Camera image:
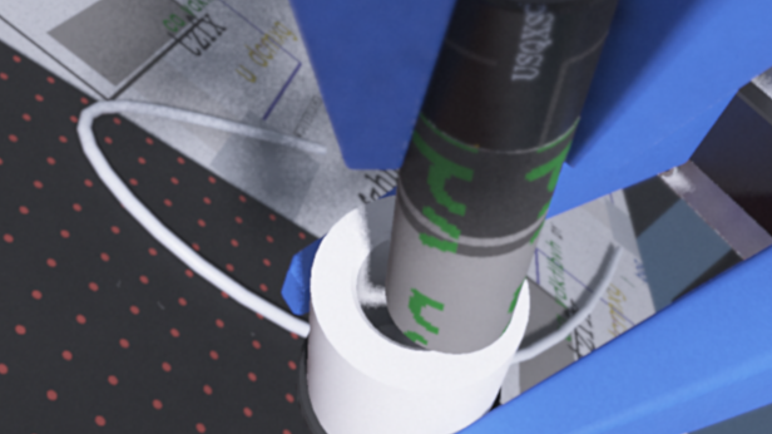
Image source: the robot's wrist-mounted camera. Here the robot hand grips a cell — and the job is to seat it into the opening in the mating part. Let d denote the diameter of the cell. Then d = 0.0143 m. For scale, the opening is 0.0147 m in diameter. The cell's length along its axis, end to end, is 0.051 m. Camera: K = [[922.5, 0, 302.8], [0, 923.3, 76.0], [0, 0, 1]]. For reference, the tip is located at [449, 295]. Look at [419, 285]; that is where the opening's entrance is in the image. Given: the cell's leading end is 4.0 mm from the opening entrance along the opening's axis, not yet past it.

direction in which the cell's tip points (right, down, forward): [0.01, 0.68, 0.74]
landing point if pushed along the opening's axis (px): [444, 312]
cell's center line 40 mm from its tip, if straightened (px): [518, 53]

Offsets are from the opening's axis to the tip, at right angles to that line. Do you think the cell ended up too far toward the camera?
Yes

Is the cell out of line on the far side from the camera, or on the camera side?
On the camera side, 2 mm.

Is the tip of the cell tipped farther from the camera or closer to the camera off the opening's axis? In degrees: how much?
closer, 1 degree

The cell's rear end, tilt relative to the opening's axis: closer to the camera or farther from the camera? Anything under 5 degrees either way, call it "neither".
neither

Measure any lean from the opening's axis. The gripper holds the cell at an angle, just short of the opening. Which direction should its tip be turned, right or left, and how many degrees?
Left, 2 degrees

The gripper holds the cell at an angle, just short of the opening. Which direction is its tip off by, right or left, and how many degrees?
Right, 2 degrees

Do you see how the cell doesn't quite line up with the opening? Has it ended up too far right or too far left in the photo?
It's ended up too far right.

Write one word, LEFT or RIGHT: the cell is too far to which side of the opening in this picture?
RIGHT

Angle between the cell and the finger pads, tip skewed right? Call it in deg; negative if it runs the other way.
+1
